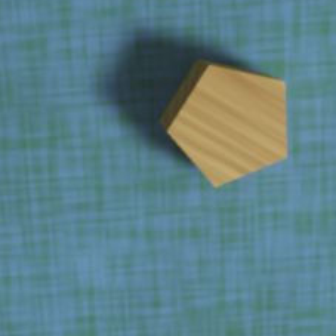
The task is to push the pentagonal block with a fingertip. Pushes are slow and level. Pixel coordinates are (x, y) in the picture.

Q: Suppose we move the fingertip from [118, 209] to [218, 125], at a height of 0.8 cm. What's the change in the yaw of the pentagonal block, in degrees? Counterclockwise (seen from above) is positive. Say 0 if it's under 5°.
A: 0
